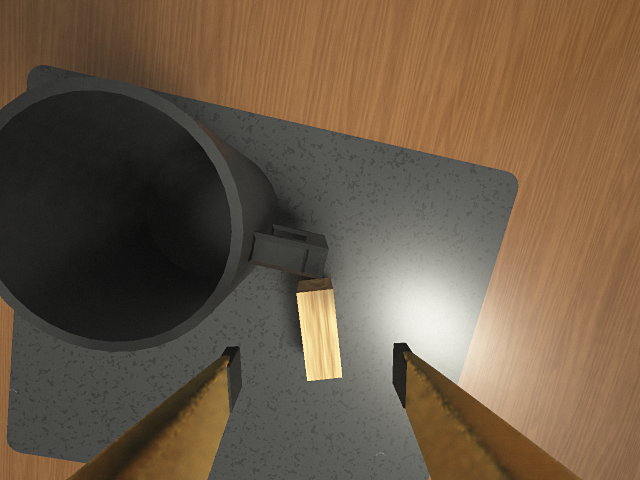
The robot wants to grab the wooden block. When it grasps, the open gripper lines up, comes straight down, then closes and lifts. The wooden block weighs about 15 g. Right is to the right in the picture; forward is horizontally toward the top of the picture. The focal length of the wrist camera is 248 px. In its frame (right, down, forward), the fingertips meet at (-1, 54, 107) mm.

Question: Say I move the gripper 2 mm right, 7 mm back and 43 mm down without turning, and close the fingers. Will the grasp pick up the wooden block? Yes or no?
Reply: Yes

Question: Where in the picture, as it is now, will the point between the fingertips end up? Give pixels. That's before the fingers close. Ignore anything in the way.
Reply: (320, 330)
